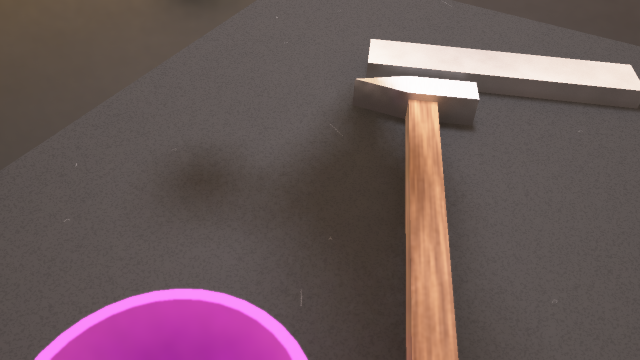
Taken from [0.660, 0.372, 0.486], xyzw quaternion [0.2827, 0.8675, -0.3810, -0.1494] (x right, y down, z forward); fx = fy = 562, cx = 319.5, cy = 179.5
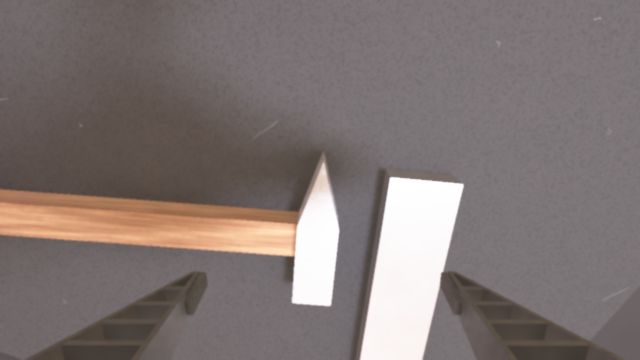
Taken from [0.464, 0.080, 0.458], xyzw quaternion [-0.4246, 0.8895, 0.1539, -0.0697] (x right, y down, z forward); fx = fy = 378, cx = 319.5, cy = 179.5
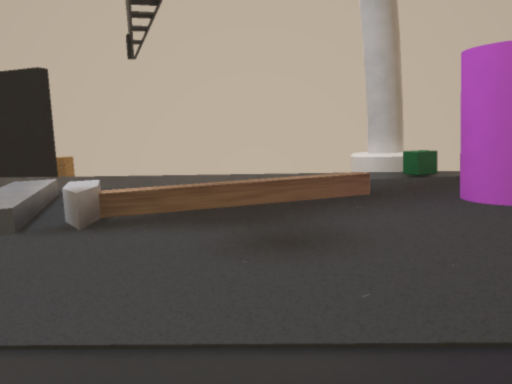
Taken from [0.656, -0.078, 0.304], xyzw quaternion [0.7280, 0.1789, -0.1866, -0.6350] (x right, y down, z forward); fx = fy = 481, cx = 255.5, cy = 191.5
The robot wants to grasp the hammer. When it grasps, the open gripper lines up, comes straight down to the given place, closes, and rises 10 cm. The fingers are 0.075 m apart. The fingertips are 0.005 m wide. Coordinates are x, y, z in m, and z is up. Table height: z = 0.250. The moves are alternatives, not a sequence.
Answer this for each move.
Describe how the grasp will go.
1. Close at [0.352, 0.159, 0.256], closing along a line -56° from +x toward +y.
It slips out as the fingers close.
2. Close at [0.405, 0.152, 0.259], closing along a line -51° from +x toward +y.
It's held firmly, and lifts cleanly.
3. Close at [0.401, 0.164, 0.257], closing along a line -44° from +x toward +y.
It's held firmly, and lifts cleanly.
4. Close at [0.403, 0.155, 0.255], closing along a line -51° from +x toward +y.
It's held firmly, and lifts cleanly.
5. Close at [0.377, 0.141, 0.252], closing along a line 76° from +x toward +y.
A finger hits the solid steel bar on the way in.
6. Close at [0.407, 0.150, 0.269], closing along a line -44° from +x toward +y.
The fingers miss it, and close on air.
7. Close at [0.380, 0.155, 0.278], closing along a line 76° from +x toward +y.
The fingers miss it, and close on air.
